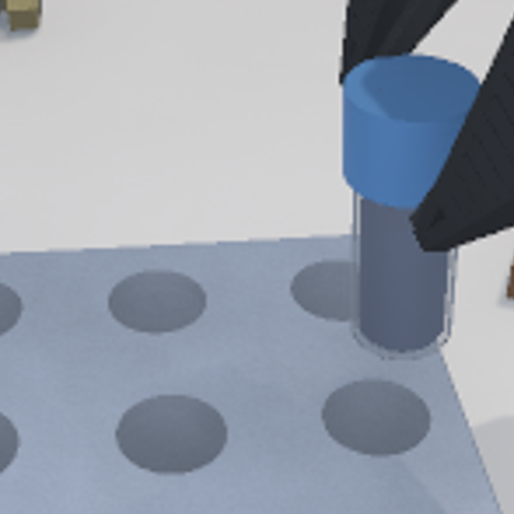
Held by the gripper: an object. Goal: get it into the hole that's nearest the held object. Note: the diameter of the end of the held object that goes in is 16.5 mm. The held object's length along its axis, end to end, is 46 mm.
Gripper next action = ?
Swing the object's back end 3 degrees to the right, pivoting on its tip. Move the object 2 mm to the left and 7 mm nearer to the camera. Then slide it straight in.

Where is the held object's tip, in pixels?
(400, 330)

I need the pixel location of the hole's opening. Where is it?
(376, 416)

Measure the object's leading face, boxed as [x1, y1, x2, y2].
[355, 301, 445, 360]

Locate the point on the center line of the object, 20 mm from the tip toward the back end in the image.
(405, 231)

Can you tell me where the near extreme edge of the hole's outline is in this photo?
(371, 455)

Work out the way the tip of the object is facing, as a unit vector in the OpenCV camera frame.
[-0.04, 0.84, 0.54]

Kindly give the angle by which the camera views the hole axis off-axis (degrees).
46

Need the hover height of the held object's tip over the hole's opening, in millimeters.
13

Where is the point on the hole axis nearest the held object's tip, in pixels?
(383, 357)

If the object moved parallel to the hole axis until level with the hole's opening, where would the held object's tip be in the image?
(393, 389)
